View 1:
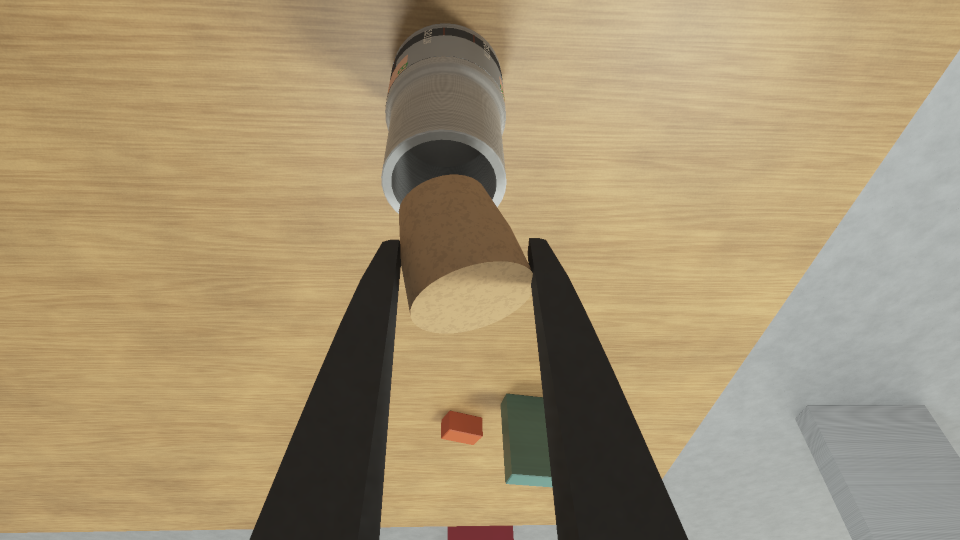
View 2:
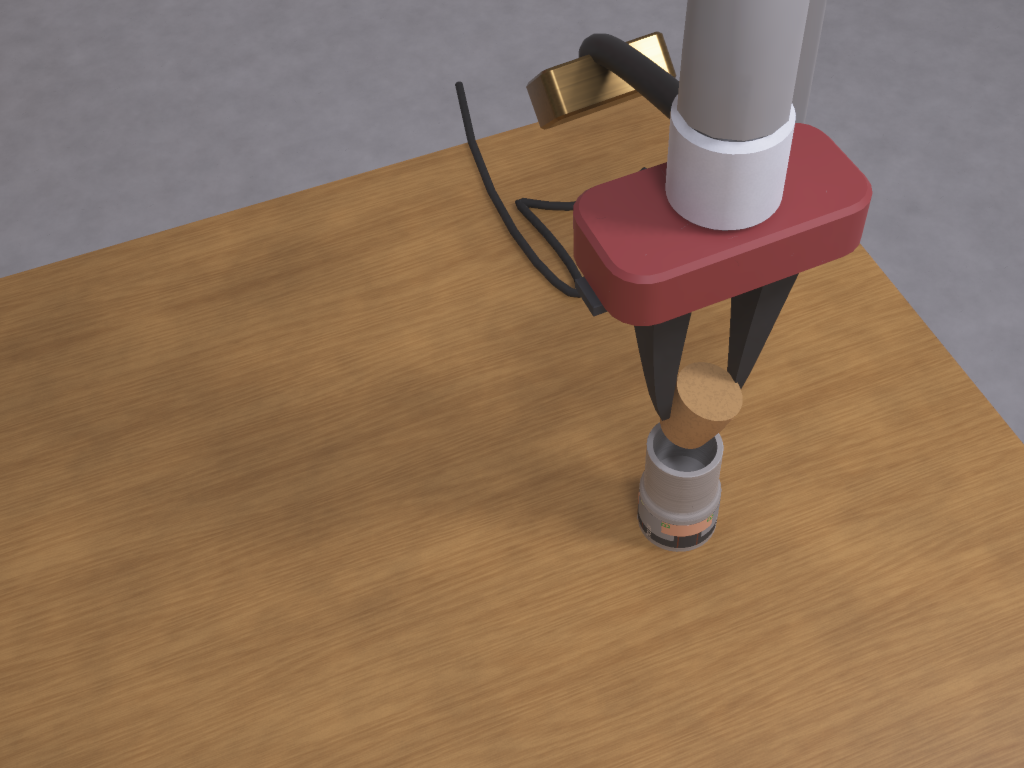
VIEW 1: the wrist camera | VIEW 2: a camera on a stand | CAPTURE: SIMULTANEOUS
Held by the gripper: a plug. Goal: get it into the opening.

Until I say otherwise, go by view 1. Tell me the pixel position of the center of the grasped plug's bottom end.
(443, 207)

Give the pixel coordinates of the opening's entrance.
(444, 185)

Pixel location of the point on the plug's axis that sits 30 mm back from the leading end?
(471, 293)

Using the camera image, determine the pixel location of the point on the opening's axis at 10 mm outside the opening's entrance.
(443, 206)

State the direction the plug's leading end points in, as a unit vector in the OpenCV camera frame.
[-0.28, -0.81, 0.52]

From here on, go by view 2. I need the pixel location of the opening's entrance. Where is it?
(685, 445)

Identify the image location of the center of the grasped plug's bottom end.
(684, 426)

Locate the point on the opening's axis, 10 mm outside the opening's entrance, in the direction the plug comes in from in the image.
(686, 433)

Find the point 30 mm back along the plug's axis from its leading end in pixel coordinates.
(708, 393)

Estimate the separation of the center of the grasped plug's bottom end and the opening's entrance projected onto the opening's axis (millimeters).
13.3 mm

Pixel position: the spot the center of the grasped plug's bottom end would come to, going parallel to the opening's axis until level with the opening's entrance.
(682, 441)

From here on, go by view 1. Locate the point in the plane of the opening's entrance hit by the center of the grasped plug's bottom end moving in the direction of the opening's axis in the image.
(444, 178)

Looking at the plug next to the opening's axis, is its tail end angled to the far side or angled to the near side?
Far side

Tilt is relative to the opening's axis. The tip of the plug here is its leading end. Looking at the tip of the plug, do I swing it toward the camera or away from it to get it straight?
Away

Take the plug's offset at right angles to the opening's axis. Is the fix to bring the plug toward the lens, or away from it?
Away from the lens, 2.3 mm.

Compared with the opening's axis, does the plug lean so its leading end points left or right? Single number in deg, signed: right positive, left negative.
-15
